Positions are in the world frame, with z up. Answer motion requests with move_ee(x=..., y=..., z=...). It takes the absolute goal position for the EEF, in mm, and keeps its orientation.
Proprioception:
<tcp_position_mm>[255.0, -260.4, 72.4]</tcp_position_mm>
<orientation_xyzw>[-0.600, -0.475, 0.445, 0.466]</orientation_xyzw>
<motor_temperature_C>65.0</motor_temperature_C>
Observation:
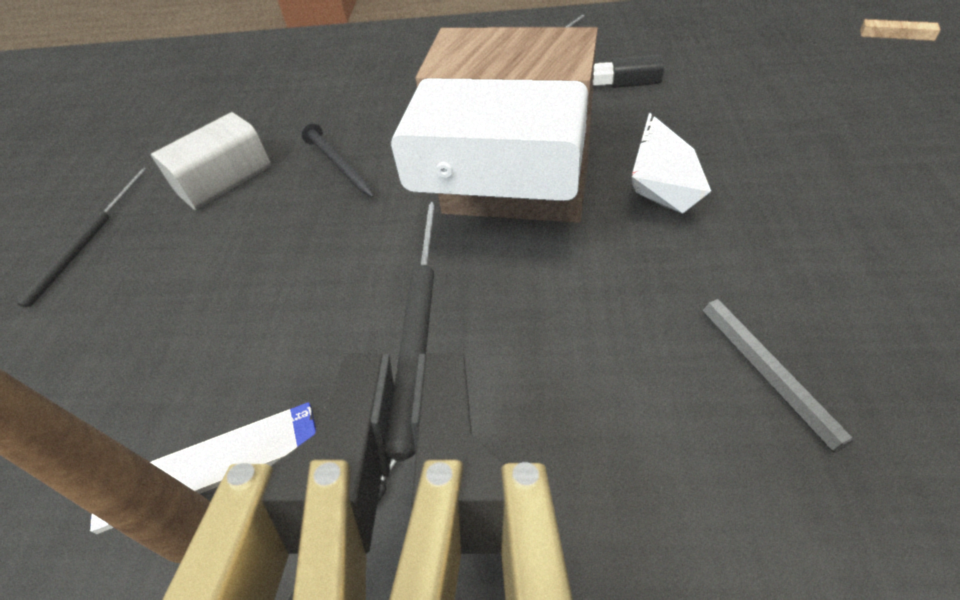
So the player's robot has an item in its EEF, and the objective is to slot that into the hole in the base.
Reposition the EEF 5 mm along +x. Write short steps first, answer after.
Now at [255.0, -260.4, 72.4]
Move by [5.0, 0.0, 0.0]
x: 255.0 + 5.0 = 260.0
y: -260.4 + 0.0 = -260.4
z: 72.4 + 0.0 = 72.4
So: move_ee(x=260.0, y=-260.4, z=72.4)
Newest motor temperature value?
65.0 C
